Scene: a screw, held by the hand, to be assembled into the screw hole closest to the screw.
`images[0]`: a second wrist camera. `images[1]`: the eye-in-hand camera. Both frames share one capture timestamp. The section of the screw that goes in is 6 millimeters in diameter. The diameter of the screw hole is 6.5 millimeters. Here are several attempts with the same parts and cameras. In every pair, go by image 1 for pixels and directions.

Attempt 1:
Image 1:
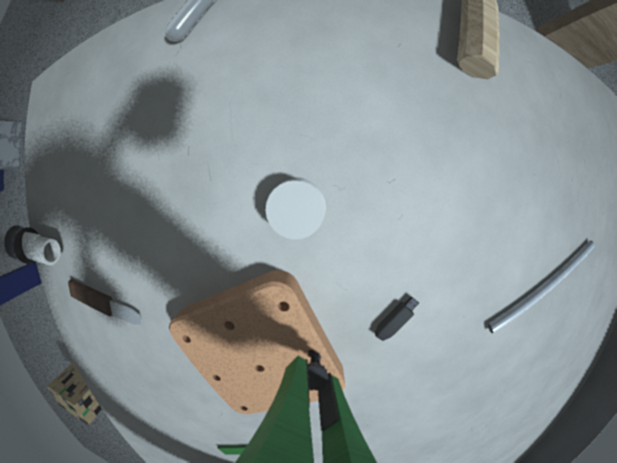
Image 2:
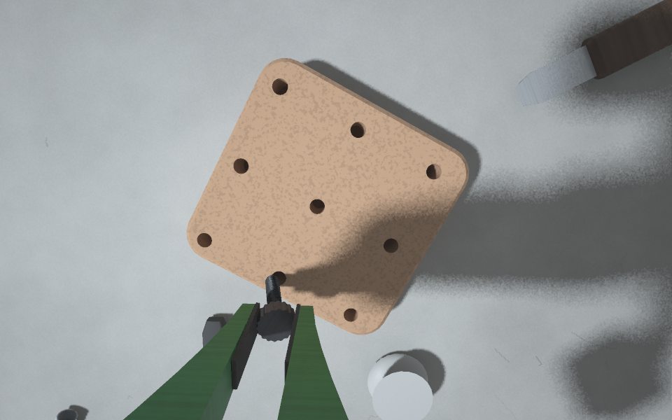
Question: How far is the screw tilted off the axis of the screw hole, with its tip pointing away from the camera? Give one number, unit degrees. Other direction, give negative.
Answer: 18

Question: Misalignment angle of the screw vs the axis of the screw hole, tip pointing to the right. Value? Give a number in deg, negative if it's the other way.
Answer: 3

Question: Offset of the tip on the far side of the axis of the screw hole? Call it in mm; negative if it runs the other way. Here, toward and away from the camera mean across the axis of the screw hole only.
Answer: 1.1
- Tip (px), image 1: [316, 356]
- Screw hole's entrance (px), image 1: [311, 353]

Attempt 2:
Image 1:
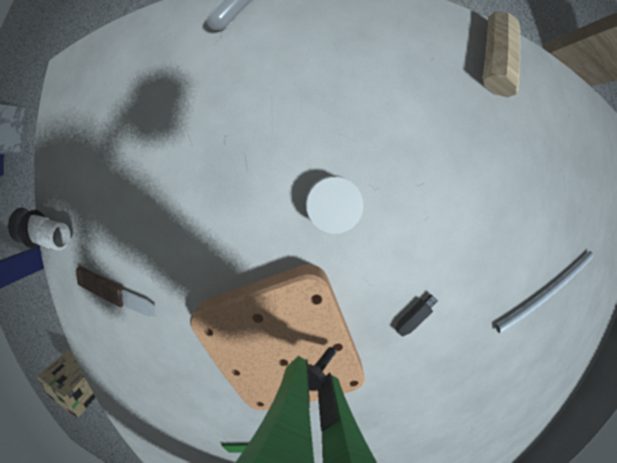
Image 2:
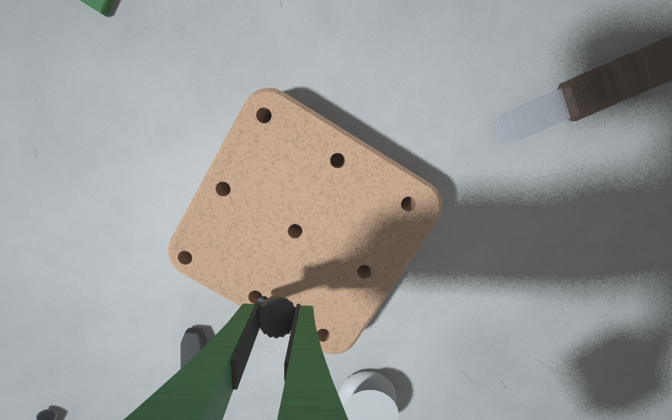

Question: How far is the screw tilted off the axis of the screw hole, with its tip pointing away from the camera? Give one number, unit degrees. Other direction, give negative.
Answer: 7

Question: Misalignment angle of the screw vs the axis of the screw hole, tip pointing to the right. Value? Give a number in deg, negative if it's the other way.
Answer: 25

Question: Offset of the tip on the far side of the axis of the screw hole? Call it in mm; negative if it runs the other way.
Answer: -3.3
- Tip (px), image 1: [331, 350]
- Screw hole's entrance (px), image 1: [337, 347]

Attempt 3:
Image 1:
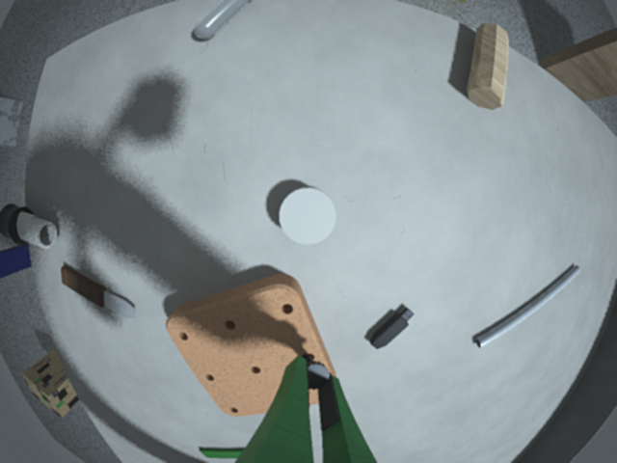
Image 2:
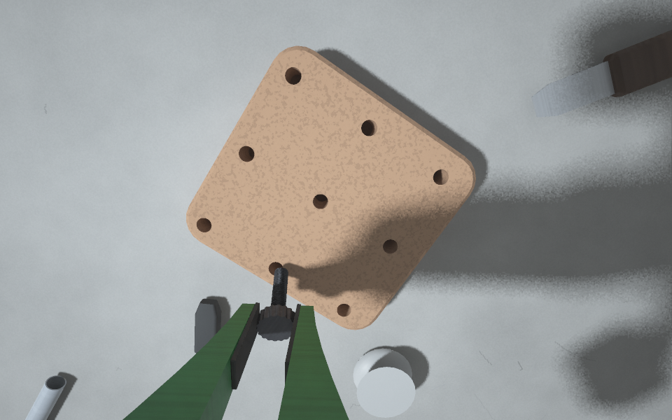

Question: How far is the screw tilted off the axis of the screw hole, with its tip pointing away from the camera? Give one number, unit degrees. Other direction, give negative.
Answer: 19

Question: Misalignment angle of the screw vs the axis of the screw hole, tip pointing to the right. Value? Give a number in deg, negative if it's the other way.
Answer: -9

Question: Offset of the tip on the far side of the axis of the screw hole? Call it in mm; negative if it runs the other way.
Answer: -2.0
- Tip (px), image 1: [305, 358]
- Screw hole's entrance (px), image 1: [309, 357]
